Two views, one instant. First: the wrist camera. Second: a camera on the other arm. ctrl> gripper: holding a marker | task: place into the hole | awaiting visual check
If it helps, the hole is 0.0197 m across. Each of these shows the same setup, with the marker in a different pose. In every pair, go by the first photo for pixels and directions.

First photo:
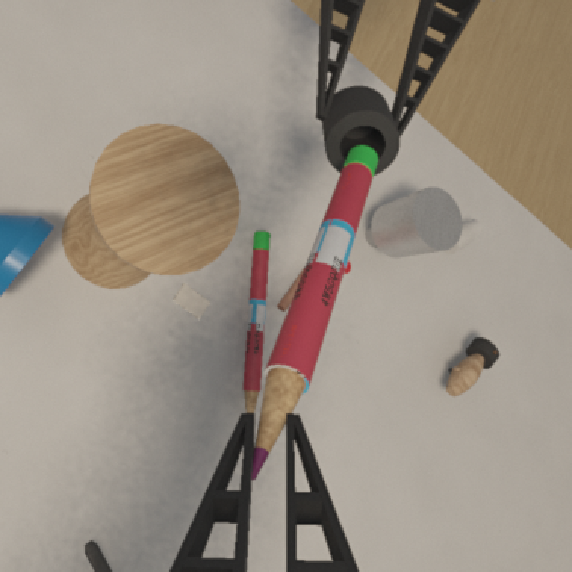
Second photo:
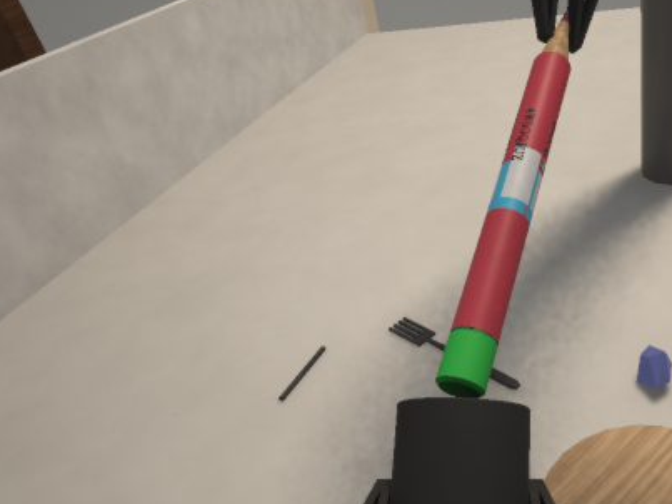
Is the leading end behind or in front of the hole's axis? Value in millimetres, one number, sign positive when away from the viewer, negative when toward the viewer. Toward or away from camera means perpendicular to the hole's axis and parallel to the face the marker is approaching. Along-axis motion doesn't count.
3.2
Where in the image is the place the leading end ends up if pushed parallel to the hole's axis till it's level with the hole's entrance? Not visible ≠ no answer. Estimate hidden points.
[362, 153]
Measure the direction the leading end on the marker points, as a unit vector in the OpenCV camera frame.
[0.32, -0.60, 0.73]

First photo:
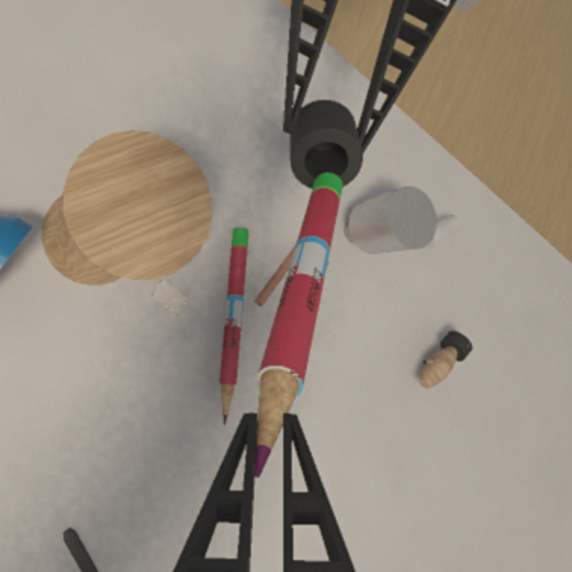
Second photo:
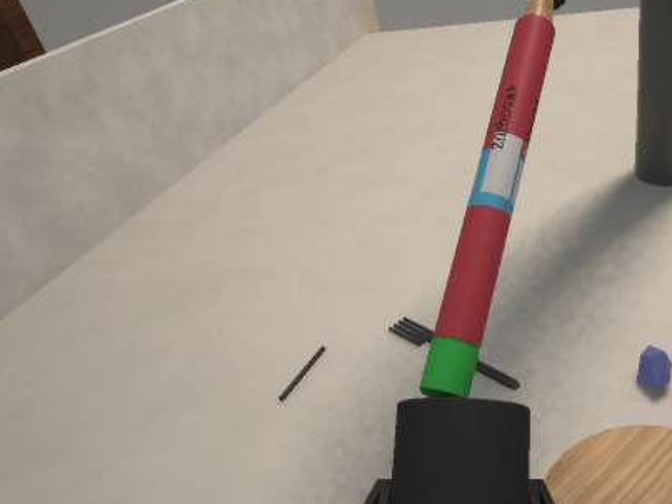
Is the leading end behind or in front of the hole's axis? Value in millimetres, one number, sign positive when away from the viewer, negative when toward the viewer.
10.5
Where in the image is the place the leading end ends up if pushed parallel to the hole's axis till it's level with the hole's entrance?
[328, 181]
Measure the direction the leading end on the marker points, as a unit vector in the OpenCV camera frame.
[0.22, -0.52, 0.83]

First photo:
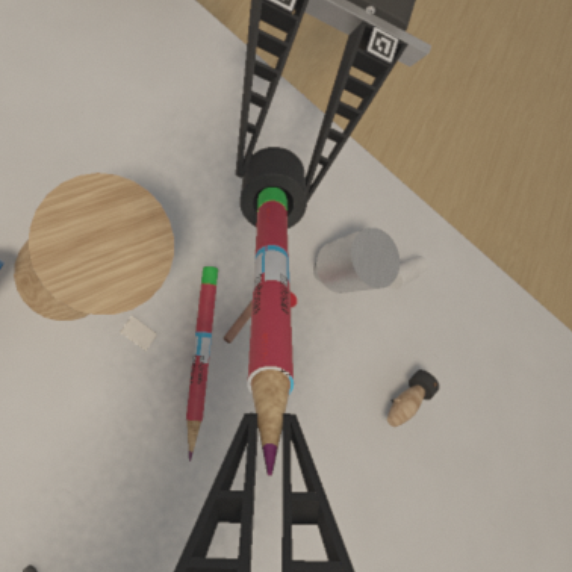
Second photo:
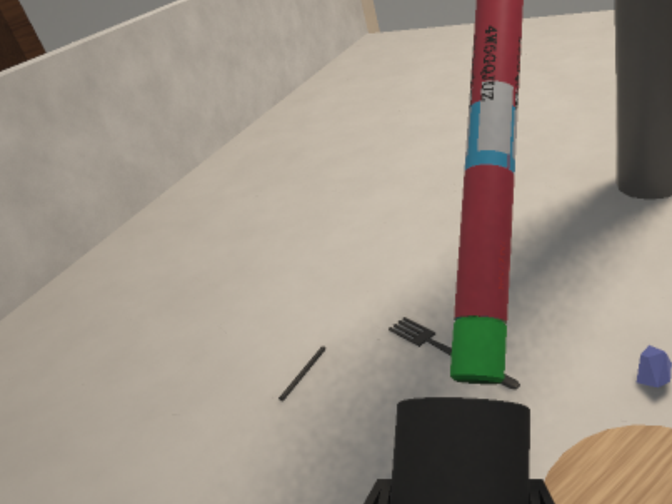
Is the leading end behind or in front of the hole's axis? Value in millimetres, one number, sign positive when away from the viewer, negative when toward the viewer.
-5.6
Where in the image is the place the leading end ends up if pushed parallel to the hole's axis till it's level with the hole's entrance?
[272, 193]
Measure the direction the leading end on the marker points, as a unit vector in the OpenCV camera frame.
[0.03, -0.47, 0.88]

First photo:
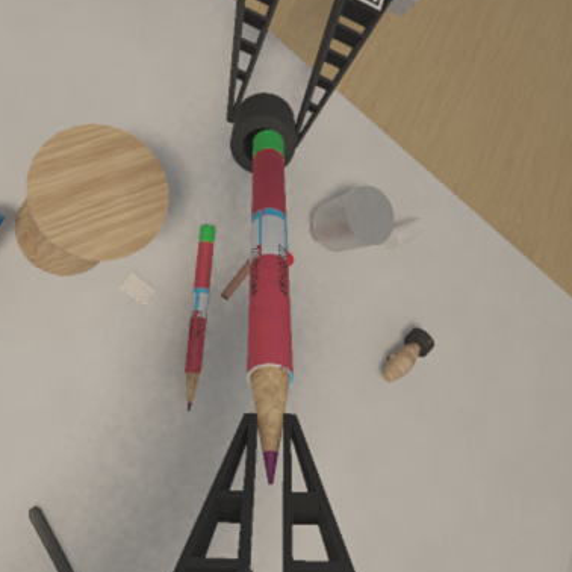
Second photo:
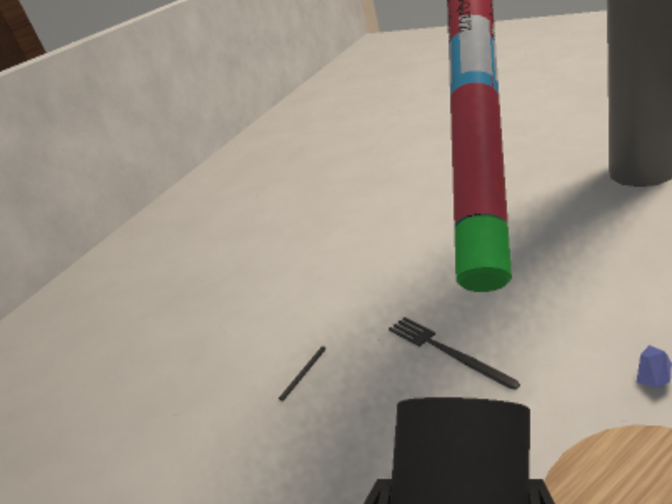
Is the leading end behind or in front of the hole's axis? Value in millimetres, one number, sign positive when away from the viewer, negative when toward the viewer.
-15.8
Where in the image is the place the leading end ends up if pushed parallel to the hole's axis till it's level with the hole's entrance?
[269, 117]
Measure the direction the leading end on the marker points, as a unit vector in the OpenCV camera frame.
[0.01, -0.66, 0.75]

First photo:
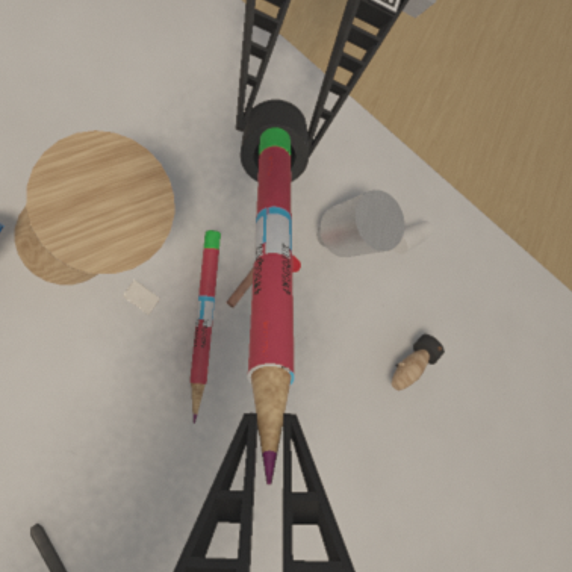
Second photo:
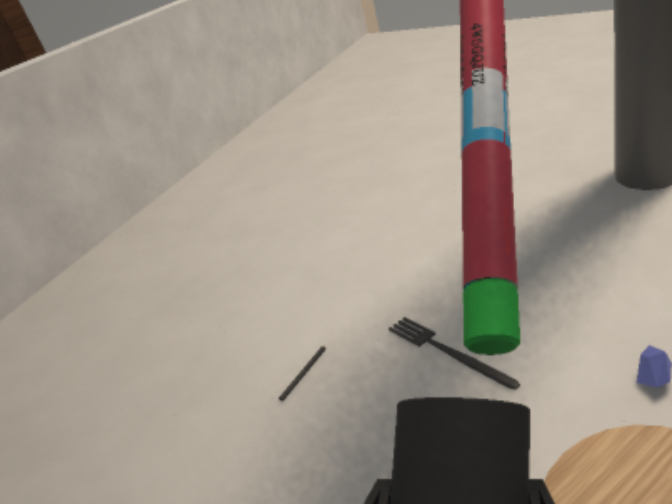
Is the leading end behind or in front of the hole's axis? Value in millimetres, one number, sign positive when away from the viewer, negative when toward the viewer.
-14.8
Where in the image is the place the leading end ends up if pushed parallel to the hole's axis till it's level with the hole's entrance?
[275, 127]
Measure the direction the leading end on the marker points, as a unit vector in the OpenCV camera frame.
[0.03, -0.66, 0.75]

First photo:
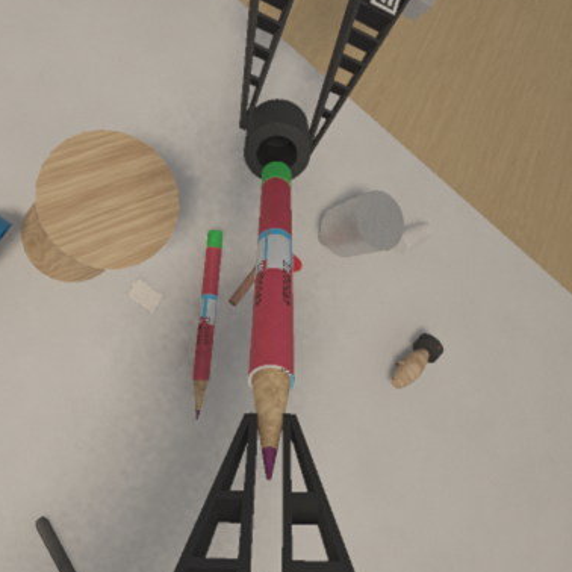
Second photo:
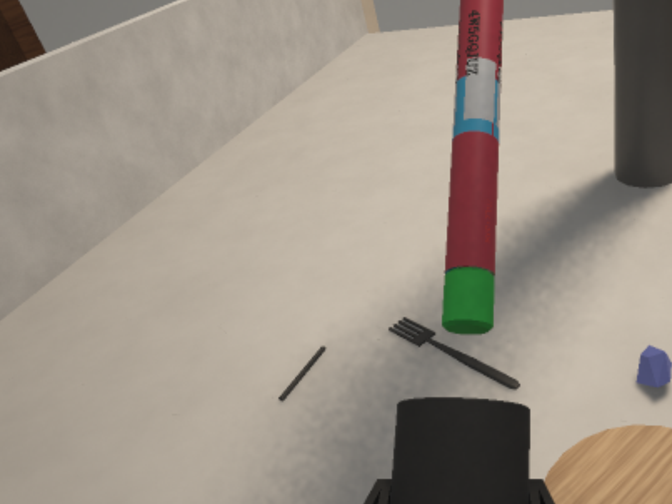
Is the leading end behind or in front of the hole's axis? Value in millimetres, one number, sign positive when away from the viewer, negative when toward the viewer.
0.0
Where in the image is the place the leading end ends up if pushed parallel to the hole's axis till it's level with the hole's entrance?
[277, 154]
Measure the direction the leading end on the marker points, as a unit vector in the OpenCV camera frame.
[0.04, -0.56, 0.83]
